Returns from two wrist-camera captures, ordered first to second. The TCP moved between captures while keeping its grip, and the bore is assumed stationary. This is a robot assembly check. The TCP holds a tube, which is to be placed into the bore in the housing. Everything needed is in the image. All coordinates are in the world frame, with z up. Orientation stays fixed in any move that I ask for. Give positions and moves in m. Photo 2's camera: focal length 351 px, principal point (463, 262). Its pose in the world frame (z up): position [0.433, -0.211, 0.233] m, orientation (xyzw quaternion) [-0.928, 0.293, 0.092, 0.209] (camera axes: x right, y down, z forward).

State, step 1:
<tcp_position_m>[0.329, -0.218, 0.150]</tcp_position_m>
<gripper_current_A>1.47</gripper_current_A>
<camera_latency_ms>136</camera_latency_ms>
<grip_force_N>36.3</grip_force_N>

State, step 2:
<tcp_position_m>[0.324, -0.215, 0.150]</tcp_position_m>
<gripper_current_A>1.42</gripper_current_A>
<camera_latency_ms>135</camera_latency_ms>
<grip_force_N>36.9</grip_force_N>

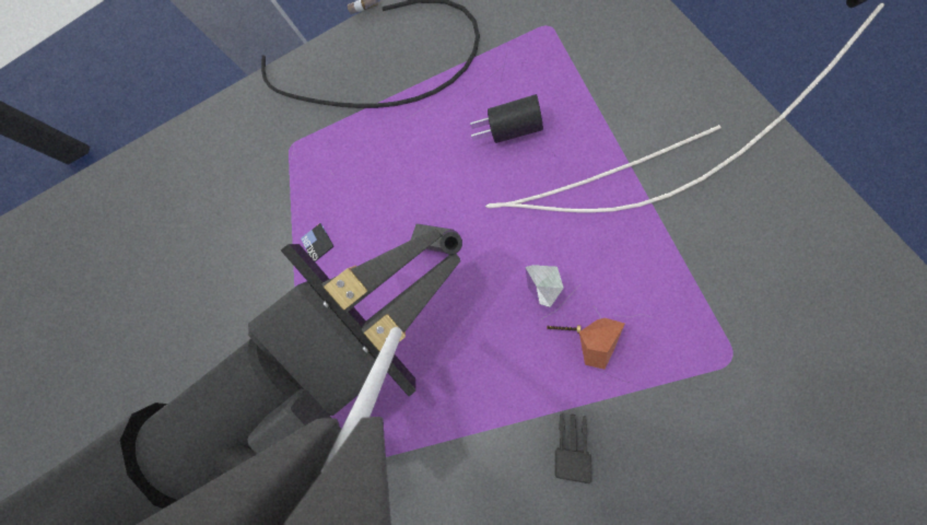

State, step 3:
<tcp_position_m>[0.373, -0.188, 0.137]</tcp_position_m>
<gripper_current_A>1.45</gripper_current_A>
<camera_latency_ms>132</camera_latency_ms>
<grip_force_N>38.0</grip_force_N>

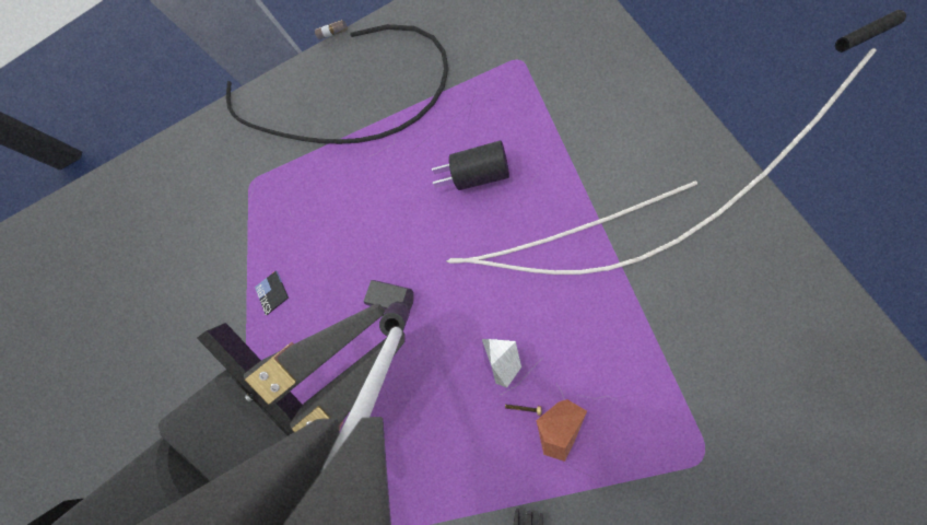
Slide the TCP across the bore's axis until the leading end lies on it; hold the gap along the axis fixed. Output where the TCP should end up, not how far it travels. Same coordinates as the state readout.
[0.374, -0.184, 0.140]
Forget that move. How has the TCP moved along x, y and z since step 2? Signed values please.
[0.049, 0.027, -0.013]
